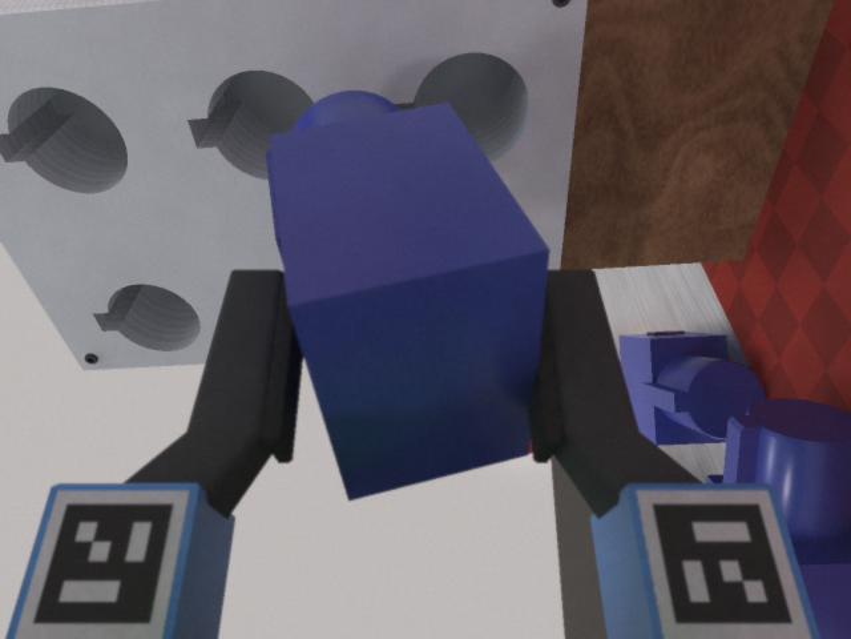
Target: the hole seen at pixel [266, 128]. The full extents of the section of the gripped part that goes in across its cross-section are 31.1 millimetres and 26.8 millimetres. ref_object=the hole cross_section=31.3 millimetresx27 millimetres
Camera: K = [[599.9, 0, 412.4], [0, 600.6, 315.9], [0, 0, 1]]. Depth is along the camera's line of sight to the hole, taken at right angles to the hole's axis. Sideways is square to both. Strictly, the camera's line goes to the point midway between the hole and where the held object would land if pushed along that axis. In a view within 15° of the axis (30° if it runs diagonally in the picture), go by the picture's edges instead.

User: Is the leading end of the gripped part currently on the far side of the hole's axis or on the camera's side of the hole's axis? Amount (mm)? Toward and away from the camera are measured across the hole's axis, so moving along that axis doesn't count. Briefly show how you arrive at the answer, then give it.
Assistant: Tip at (351, 149), hole at (266, 128)
Gap along the axis ≈ 14.9 mm
Pushed straight in, it lands at (356, 120)
Its miss has a component of 40.4 px towards the camera
Scale that way ≈ 3.99 px/mm
Offset = 40.4 / 3.99 = 10.1 mm
Final answer: 10.1 mm to the camera's side

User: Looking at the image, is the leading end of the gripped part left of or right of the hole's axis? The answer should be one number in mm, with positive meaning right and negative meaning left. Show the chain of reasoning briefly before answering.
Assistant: Tip at (351, 149), hole at (266, 128)
Gap along the axis ≈ 14.9 mm
Pushed straight in, it lands at (356, 120)
Its miss has a component of 84.2 px right
Scale that way ≈ 4.43 px/mm
Offset = 84.2 / 4.43 = 19.0 mm
Final answer: 19.0

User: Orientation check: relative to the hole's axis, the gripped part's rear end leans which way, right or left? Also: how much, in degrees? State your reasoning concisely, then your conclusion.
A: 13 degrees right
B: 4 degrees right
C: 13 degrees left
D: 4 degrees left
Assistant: Tip at (351, 149)
50 mm back along its center line: (402, 303)
If it were straight, that would be at (324, 299)
The difference has a component of 74.7 px right
At about 6.47 px/mm, that's 74.7 / 6.47 = 11.5 mm
Its rear end leans asin(11.5 / 50) = 13° that way, so its tip points left
Final answer: A
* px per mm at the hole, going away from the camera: 3.9
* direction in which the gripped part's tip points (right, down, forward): [-0.23, -0.67, 0.70]
